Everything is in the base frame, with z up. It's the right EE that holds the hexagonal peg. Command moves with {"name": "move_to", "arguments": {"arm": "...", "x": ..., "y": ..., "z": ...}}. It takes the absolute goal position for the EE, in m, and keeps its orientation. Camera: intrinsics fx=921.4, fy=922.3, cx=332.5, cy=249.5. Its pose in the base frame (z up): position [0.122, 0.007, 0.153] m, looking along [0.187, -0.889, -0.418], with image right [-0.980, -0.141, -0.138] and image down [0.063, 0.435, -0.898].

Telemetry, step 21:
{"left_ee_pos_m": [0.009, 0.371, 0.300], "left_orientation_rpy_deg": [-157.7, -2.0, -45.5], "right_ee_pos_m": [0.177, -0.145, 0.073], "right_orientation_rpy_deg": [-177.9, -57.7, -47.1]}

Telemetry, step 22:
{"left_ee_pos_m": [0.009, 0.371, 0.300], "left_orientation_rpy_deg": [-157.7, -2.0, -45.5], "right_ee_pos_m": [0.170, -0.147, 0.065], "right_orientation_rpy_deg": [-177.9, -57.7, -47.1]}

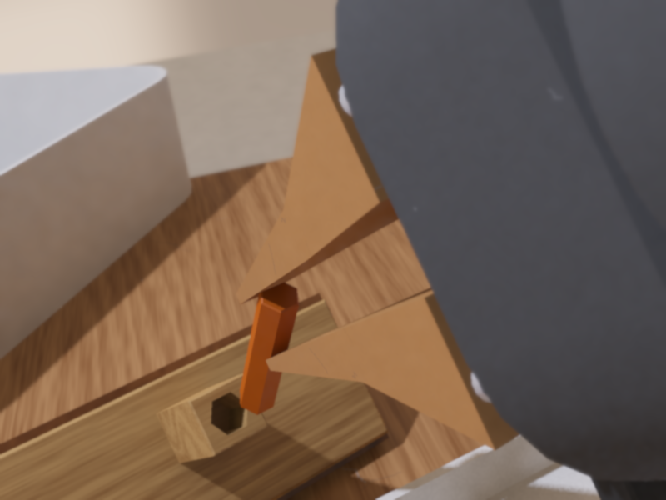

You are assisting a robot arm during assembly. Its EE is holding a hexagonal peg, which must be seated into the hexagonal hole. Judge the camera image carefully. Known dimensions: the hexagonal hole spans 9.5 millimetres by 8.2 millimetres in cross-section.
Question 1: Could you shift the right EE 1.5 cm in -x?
{"name": "move_to", "arguments": {"arm": "right", "x": 0.155, "y": -0.147, "z": 0.065}}
